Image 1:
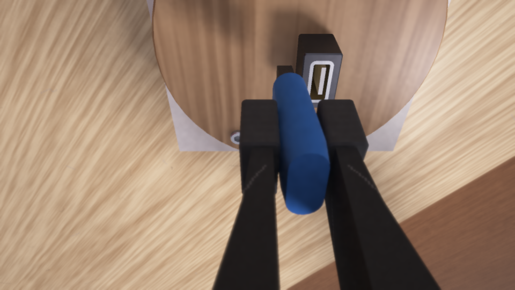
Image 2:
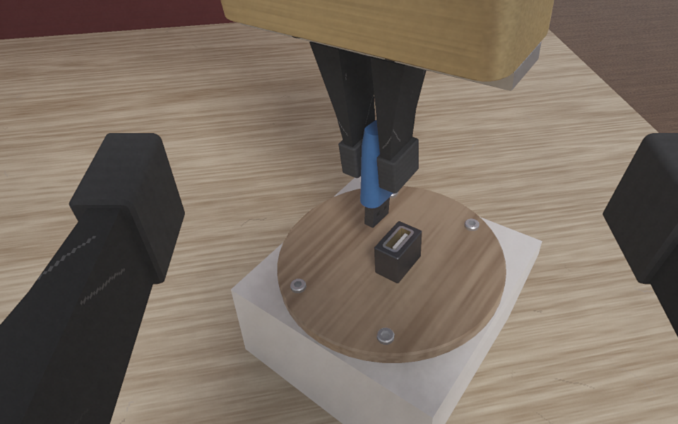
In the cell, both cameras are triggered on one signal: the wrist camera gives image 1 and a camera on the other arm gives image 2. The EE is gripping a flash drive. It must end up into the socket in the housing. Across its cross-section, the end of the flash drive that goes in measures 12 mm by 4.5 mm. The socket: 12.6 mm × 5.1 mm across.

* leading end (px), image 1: (283, 84)
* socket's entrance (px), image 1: (319, 82)
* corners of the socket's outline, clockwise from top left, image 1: (313, 64), (330, 64), (324, 99), (309, 99)
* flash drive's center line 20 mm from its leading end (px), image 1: (291, 118)
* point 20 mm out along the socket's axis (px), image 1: (330, 120)
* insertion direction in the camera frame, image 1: [0.00, -0.66, 0.75]
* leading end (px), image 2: (376, 218)
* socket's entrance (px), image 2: (398, 238)
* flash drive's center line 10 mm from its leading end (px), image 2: (377, 200)
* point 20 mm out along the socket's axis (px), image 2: (398, 201)
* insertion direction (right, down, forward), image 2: [0.08, 0.74, 0.67]
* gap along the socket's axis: 0.39 cm
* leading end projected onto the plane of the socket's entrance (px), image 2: (376, 225)
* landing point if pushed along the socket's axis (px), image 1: (282, 77)
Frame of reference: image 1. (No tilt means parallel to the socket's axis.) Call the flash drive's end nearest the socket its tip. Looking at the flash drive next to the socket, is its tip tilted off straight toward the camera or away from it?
Its tip is tilted off away from the camera.
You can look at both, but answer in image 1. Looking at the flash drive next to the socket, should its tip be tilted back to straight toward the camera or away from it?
Its tip should be tilted back toward the camera.
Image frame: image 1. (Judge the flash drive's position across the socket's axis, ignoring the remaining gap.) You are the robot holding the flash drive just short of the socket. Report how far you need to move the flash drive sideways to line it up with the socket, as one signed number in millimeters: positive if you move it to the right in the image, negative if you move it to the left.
+10.9 mm
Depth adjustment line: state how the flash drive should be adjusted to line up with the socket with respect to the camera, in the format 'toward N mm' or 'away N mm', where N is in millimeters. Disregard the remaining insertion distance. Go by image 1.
away 4.9 mm
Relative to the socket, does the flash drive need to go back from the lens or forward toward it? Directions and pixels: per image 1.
Back from the lens, 4.9 mm.
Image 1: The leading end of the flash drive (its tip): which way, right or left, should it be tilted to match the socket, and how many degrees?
Right, 3°
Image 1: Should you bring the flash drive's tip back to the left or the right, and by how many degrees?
The right, 3°
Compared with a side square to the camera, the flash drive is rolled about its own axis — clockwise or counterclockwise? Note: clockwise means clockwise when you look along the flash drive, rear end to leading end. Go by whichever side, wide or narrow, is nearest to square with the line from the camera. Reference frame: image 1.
clockwise
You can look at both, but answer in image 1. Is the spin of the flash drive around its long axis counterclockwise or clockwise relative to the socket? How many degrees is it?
0°
